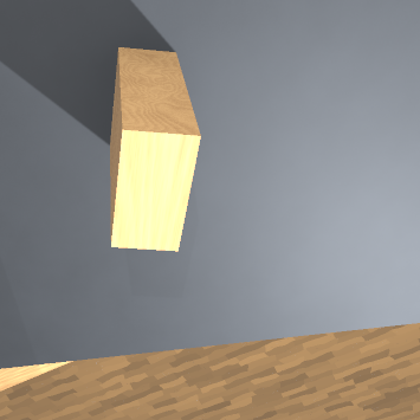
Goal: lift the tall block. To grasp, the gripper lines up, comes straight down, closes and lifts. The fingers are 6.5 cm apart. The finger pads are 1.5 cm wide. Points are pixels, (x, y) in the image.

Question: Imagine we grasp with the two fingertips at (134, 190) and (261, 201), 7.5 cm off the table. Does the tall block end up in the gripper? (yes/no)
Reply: no
